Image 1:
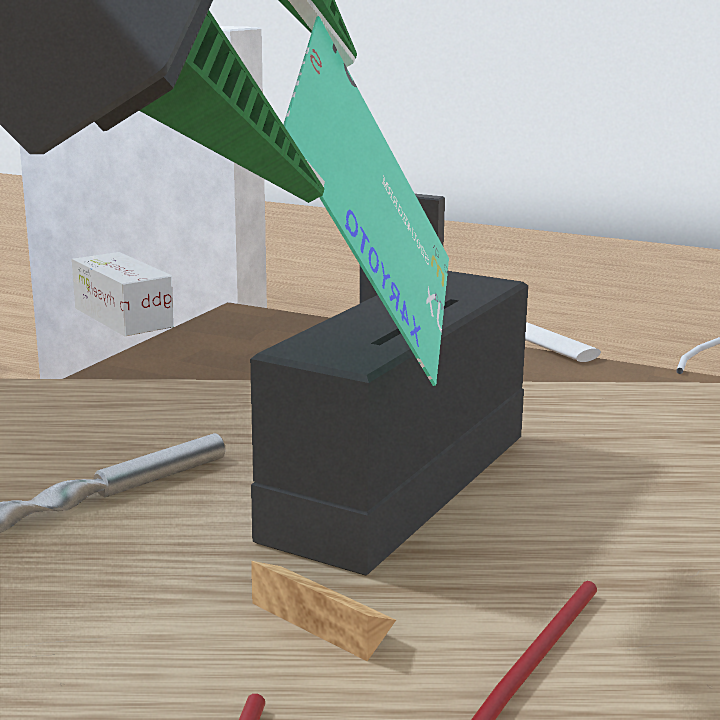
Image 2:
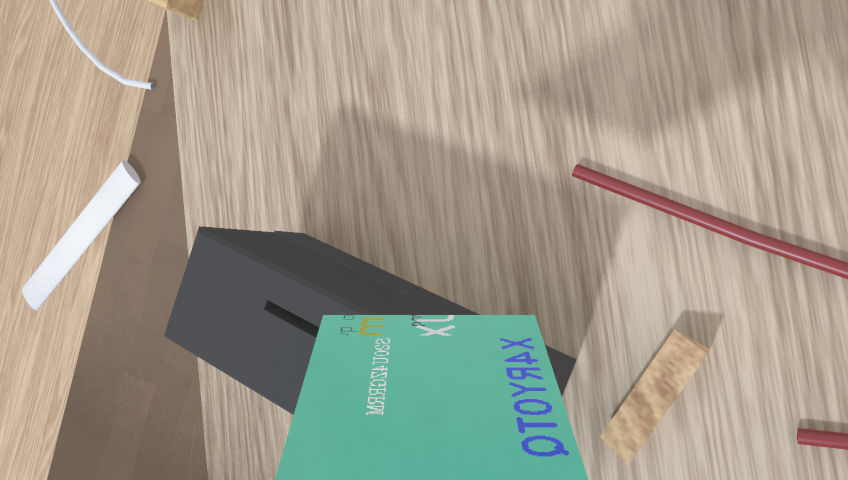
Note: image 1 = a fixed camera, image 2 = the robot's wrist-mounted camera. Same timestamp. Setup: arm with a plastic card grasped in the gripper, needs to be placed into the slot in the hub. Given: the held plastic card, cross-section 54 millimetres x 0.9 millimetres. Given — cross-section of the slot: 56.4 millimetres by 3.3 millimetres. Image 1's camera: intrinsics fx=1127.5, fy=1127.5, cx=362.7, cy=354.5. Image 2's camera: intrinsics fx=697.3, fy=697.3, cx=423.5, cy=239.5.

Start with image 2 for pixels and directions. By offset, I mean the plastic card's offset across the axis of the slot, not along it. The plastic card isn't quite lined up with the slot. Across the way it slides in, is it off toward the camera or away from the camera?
toward
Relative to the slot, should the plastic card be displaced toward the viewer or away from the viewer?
Away from the viewer
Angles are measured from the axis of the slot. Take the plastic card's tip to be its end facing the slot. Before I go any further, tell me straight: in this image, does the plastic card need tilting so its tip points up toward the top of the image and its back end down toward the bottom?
No
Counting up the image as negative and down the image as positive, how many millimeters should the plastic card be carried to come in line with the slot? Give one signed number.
+3.4 mm
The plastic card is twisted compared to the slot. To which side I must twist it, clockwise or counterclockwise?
Clockwise
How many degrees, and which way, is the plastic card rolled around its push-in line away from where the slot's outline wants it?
17° counterclockwise.
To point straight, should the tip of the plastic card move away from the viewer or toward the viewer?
toward
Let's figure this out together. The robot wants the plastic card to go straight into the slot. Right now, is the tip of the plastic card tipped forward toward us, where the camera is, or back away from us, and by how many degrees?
Back away from us, 21 degrees.
